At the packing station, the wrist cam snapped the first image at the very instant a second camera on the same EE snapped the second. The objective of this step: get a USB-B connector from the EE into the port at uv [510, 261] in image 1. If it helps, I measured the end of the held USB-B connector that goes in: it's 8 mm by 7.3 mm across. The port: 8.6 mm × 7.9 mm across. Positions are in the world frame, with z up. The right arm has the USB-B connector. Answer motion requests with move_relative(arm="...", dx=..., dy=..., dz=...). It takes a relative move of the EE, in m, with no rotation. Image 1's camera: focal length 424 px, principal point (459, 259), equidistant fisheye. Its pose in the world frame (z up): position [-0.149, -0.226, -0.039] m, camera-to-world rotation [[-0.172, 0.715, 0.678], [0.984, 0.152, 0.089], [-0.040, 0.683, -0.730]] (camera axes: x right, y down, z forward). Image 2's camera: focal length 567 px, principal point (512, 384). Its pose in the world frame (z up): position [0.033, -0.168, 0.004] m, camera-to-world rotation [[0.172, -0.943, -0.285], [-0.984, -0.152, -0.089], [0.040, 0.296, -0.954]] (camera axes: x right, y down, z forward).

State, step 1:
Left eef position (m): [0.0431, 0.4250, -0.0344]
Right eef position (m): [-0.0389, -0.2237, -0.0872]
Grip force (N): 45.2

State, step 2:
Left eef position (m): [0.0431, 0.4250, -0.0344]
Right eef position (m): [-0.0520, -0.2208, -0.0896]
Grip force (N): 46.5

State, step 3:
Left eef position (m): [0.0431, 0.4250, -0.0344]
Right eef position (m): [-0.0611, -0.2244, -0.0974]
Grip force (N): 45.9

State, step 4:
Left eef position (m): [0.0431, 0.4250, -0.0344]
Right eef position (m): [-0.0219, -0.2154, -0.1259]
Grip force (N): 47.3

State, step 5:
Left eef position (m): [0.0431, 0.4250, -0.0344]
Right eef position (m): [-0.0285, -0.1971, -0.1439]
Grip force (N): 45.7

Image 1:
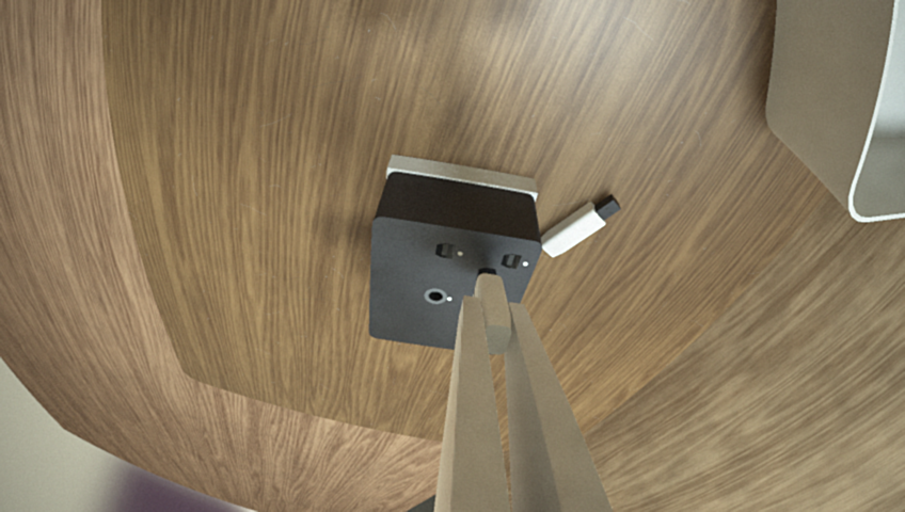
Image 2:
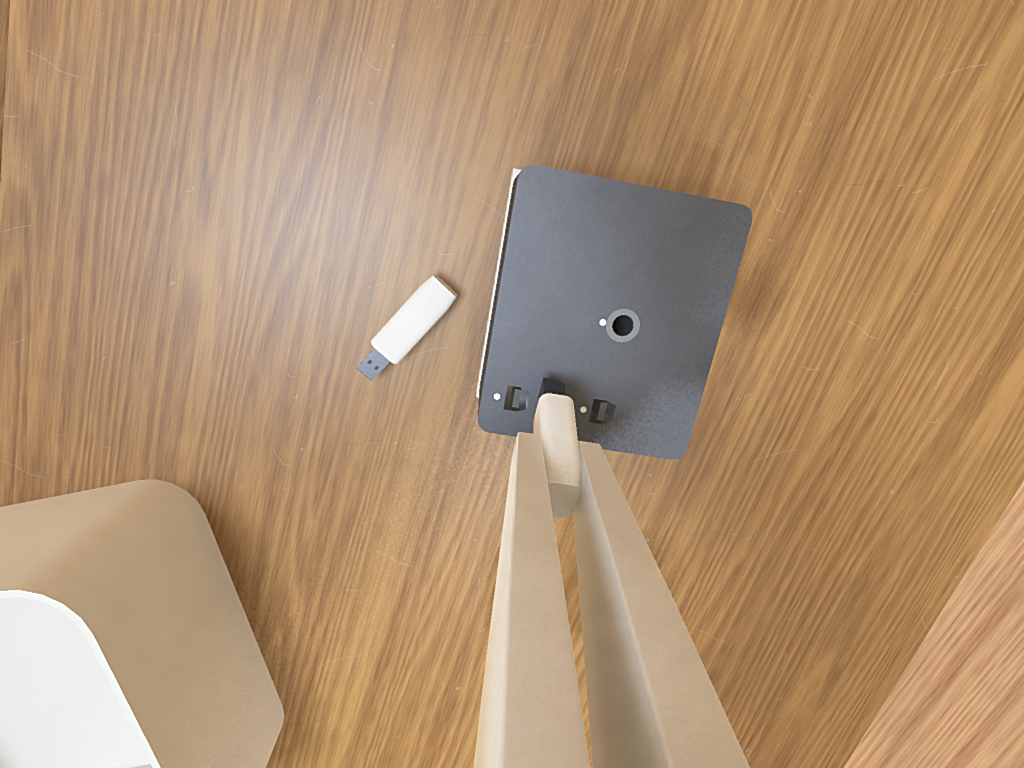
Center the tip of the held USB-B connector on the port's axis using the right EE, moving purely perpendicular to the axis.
move_relative(arm="right", dx=-0.0068, dy=0.0100, dz=0.0000)
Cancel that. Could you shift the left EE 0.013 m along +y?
move_relative(arm="left", dx=0.0000, dy=0.0130, dz=0.0000)
